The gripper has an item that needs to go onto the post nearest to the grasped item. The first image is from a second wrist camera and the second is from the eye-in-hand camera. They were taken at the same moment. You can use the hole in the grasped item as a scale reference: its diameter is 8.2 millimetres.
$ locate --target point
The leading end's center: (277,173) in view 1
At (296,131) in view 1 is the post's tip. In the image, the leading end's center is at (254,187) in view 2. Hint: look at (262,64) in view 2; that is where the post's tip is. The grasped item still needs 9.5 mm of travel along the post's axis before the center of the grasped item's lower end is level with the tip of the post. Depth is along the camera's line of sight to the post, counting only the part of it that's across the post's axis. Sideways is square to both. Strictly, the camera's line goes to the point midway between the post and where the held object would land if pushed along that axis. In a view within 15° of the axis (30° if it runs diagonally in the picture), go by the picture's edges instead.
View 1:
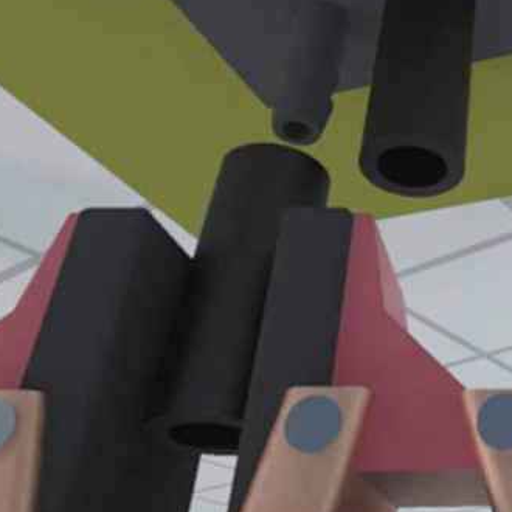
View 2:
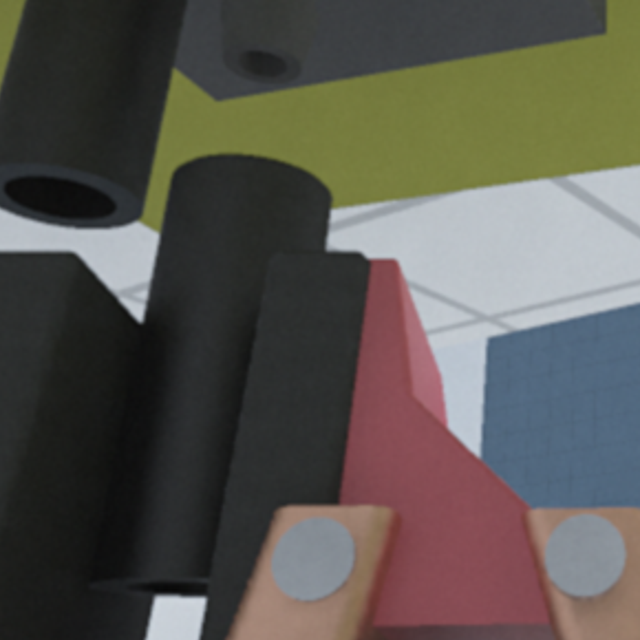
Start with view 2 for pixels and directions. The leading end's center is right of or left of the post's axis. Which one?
right
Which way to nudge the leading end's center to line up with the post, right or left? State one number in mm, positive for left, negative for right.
+0.9
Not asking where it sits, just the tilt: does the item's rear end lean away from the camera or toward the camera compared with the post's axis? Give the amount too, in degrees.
0°
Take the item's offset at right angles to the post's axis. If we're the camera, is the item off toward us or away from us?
away from us
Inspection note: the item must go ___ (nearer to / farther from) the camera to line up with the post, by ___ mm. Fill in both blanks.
Nearer to, 3.5 mm
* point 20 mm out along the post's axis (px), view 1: (264,266)
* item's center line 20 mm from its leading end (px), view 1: (239,331)
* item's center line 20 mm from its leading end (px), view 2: (214,433)
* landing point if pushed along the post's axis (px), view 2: (270,87)
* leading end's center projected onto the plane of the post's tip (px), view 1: (292,112)
